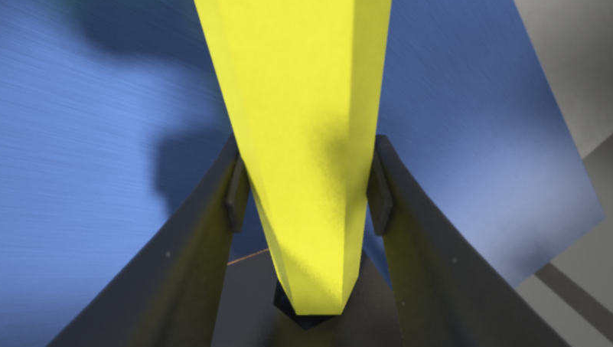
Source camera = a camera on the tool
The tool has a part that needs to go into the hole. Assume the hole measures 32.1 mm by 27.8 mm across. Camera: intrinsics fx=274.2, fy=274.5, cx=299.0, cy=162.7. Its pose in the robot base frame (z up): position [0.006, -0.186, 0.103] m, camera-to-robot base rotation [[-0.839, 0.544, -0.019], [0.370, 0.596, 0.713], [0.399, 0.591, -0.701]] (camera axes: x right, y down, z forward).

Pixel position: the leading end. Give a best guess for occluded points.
(317, 277)

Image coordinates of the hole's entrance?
(309, 288)

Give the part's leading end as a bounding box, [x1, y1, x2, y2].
[280, 245, 356, 314]

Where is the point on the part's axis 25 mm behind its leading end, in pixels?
(314, 242)

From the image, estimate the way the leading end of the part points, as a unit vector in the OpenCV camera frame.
[0.09, 0.74, 0.67]

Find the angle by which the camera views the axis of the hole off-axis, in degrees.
25.5

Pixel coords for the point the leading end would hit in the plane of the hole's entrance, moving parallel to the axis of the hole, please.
(316, 286)

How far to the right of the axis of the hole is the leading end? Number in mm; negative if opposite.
3.1

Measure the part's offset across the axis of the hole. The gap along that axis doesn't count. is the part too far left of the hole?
no

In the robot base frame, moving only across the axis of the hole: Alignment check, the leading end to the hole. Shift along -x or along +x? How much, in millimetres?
2.9 mm +x

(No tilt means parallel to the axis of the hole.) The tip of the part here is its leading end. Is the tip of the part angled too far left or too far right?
Too far right

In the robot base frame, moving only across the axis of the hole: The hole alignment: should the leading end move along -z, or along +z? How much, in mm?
0.7 mm -z

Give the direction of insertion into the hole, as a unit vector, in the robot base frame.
[0.41, 0.91, 0.00]

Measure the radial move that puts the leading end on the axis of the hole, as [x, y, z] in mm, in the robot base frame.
[2.9, -1.3, -0.7]

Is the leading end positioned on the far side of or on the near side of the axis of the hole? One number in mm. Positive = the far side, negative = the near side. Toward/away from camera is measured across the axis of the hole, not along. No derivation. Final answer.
0.9

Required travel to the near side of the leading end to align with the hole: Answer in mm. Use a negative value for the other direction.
0.9

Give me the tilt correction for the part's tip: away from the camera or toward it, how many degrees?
Toward the camera, 2.6°

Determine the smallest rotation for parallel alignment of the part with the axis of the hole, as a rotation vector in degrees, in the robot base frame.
[0, 0, -6]
